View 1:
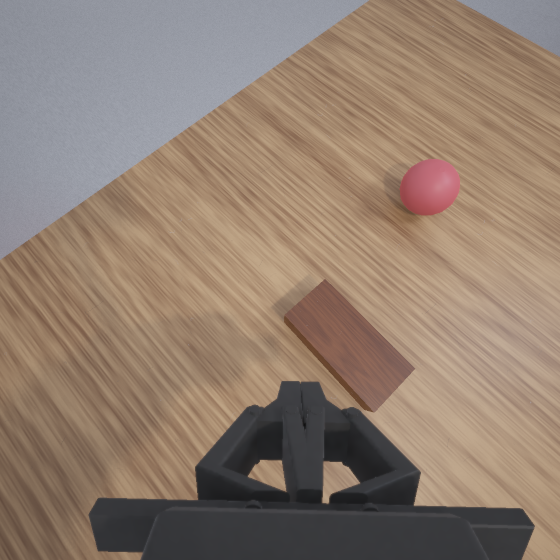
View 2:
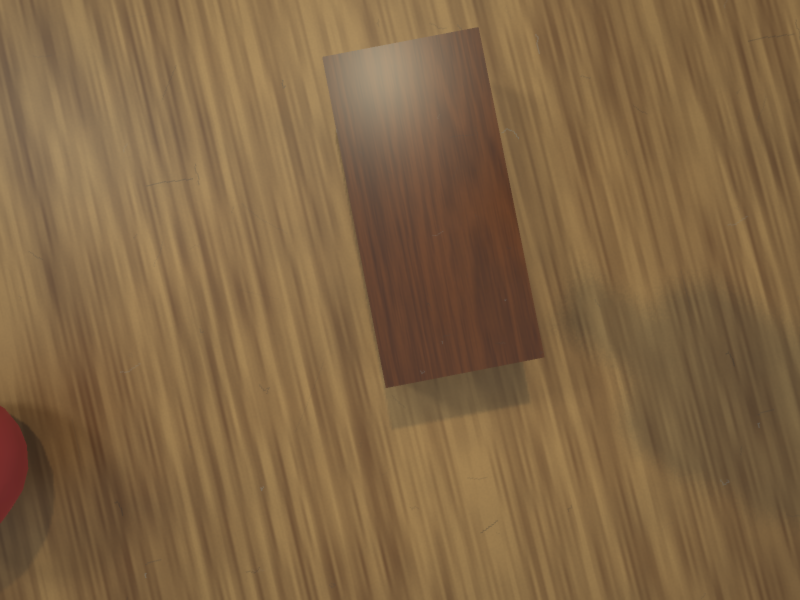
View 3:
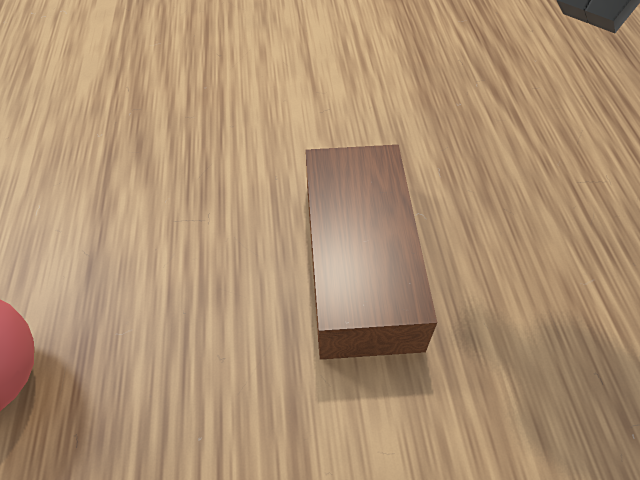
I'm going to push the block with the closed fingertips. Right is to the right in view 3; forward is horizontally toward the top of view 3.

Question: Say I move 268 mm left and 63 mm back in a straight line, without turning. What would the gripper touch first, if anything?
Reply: Nothing
